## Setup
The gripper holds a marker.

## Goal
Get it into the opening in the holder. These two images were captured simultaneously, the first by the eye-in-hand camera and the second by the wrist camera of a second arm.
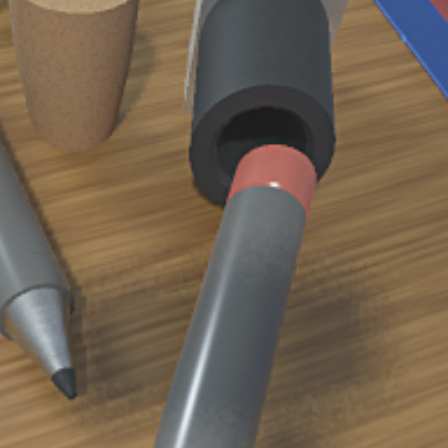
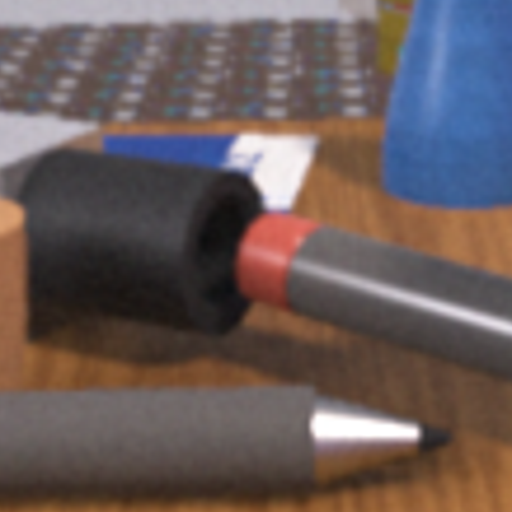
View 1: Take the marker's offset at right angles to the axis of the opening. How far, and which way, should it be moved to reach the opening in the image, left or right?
3.3 mm left

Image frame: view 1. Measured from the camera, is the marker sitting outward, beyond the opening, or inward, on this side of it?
Outward

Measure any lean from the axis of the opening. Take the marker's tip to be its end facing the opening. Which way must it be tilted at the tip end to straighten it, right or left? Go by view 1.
left

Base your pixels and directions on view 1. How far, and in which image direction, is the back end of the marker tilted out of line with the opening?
10° to the left
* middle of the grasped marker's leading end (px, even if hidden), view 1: (276, 176)
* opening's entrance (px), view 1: (260, 153)
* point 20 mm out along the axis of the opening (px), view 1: (259, 220)
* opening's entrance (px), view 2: (226, 253)
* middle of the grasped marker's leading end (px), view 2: (264, 255)
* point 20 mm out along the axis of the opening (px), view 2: (323, 269)
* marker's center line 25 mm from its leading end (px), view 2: (373, 288)
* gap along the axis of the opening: 5.7 mm
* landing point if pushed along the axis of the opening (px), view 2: (237, 251)
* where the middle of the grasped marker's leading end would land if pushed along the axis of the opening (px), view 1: (276, 158)
